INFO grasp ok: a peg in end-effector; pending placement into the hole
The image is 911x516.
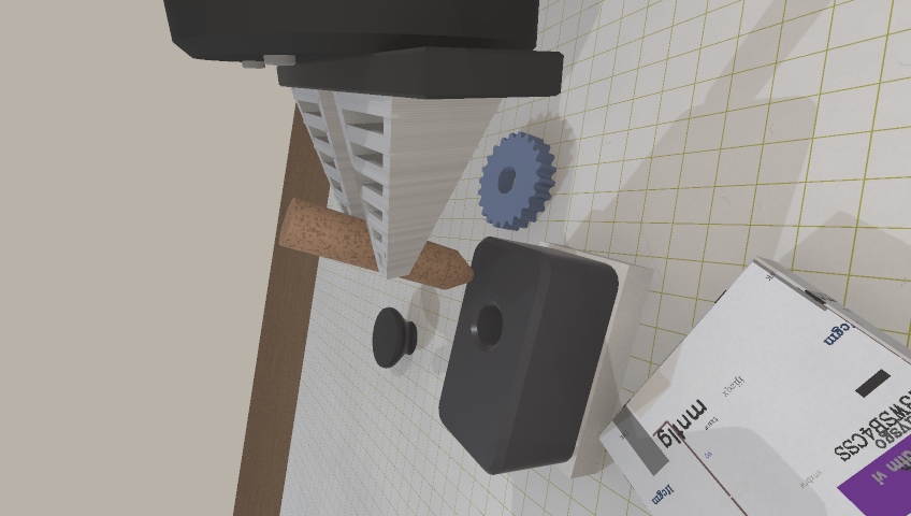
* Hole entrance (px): [486, 324]
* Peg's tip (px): [469, 275]
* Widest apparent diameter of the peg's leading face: 13 px
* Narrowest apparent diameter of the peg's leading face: 7 px
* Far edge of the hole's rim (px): [473, 322]
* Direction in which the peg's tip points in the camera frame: [0.84, 0.26, 0.48]
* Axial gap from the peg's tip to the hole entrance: 2 mm
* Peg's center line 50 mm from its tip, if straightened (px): [295, 253]
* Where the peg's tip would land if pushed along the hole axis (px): [476, 276]
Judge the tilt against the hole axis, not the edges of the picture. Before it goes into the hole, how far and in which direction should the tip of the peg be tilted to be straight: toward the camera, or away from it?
2° away from the camera
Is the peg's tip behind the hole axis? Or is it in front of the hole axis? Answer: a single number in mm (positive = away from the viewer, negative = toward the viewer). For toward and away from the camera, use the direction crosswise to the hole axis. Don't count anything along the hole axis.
7
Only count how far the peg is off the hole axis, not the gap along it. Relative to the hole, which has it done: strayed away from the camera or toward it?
away
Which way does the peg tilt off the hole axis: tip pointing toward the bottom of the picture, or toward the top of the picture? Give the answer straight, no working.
Down
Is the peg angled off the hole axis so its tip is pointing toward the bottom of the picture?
Yes
